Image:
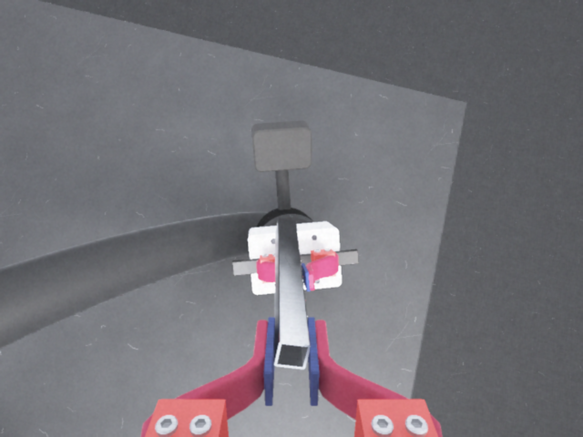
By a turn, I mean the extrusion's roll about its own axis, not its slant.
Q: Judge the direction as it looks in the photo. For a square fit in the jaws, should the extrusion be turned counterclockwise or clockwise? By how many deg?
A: 11° counterclockwise

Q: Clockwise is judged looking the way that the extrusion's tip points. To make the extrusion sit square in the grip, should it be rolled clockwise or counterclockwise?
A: counterclockwise

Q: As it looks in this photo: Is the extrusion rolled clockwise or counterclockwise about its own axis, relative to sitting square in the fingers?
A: clockwise

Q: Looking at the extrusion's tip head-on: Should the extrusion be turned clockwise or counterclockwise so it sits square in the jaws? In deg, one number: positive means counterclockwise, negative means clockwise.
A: -11
